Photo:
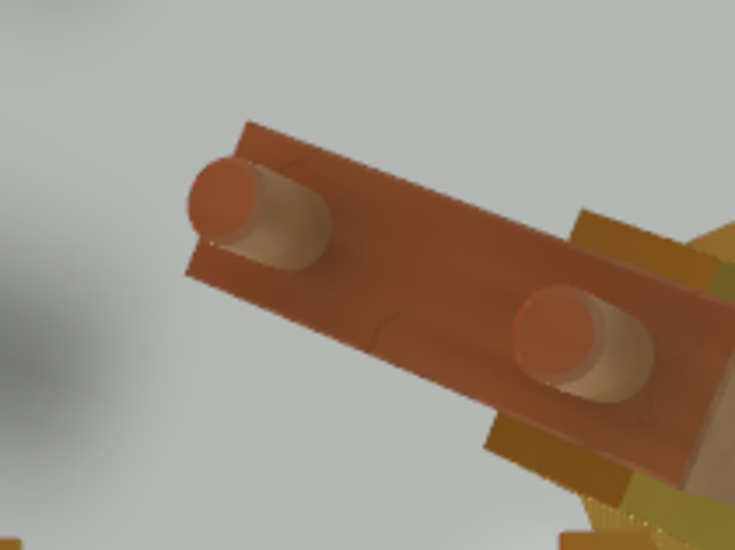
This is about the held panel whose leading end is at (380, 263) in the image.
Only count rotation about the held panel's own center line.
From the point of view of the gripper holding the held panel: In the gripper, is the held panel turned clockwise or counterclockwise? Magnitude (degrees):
0°

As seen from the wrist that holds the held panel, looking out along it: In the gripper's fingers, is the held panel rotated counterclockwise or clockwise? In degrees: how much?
0°

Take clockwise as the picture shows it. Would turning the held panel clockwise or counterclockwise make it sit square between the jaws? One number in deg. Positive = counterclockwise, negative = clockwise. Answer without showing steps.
0
